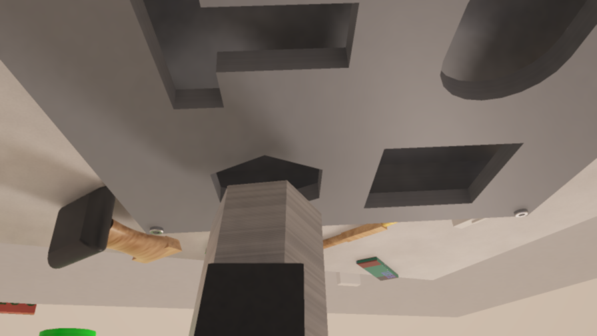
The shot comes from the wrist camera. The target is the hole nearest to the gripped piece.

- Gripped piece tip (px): (266, 217)
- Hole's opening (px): (268, 187)
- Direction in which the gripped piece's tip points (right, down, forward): [0.00, -0.65, 0.76]
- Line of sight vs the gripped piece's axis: 47.9°
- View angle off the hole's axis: 62.5°
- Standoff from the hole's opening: 12 mm
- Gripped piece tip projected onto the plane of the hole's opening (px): (265, 184)
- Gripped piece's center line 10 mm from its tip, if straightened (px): (266, 247)
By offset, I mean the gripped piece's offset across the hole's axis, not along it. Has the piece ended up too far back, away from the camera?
No
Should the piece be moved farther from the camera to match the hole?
Yes
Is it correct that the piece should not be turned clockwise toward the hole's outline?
Yes
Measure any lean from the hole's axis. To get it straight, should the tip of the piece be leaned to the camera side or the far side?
Lean it 18.9° to the camera side.
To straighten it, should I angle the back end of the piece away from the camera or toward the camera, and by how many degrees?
Away from the camera, 18.9 degrees
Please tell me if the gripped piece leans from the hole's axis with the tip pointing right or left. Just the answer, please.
Right
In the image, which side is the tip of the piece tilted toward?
Right
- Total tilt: 19.3°
